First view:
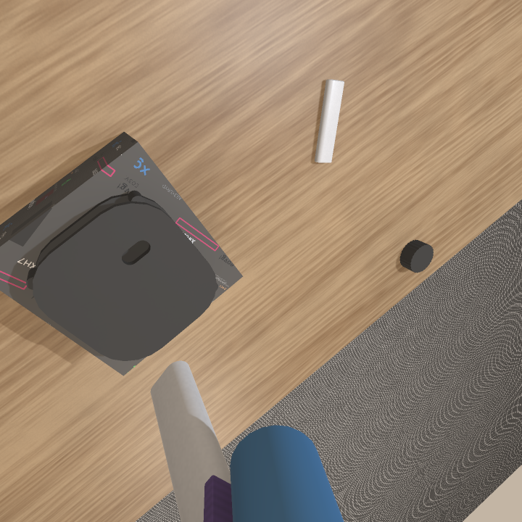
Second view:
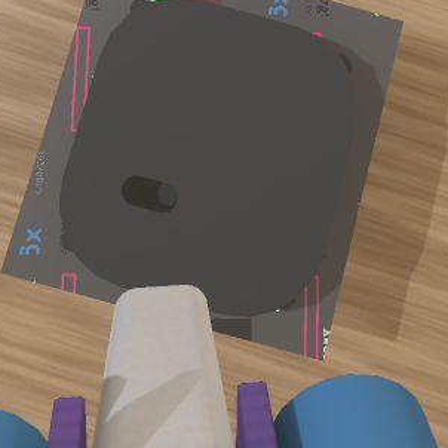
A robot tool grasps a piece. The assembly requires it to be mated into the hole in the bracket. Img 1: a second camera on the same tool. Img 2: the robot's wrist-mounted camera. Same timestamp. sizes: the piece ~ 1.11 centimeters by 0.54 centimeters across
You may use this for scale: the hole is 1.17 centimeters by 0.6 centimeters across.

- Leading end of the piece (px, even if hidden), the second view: [161, 309]

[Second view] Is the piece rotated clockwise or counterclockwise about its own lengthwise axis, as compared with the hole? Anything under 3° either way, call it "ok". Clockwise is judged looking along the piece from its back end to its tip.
Counterclockwise

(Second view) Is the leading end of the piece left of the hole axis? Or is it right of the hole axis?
Right
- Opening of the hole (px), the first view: [136, 252]
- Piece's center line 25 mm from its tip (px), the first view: [200, 479]
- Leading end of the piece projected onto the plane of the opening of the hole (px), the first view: [129, 264]
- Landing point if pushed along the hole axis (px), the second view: [175, 191]
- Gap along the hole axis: 65 mm

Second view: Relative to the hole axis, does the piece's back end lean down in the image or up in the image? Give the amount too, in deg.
Up, 0.9°
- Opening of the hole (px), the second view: [149, 194]
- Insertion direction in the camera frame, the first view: [-0.43, -0.40, 0.81]
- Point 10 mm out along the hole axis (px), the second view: [146, 205]
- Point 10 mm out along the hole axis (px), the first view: [140, 263]

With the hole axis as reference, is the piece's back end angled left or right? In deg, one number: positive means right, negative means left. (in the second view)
2.7

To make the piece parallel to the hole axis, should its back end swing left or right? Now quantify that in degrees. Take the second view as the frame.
Left, 2.7°
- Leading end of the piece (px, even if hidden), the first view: [169, 378]

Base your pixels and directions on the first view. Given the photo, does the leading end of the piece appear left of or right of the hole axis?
Left

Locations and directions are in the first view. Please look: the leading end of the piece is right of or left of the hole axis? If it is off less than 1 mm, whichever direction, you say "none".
Left
